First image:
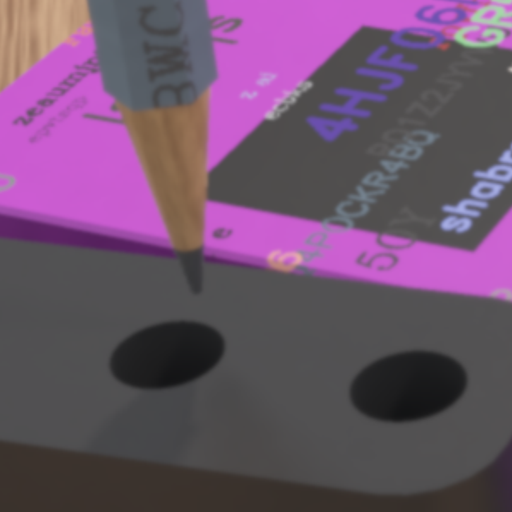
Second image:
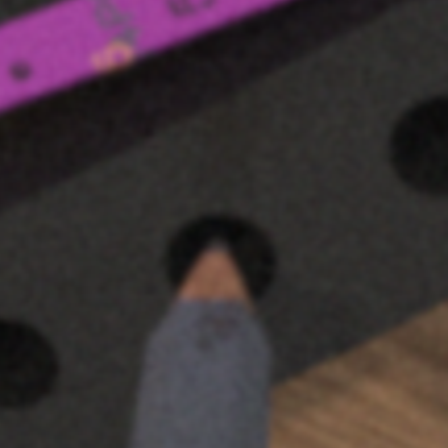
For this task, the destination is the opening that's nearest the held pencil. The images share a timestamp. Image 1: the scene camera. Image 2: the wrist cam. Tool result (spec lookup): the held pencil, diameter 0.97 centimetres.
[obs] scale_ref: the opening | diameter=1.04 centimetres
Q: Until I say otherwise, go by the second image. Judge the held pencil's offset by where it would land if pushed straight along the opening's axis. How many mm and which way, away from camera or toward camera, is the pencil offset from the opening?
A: 4.2 mm toward the camera.
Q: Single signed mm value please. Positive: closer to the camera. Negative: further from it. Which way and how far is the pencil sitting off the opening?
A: 4.2
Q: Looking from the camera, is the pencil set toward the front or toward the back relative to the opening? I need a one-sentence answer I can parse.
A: It is set toward the front.
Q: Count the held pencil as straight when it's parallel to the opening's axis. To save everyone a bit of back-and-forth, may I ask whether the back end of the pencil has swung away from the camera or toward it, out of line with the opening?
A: Toward
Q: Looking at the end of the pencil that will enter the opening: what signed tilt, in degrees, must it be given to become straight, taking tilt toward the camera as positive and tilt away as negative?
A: 3°
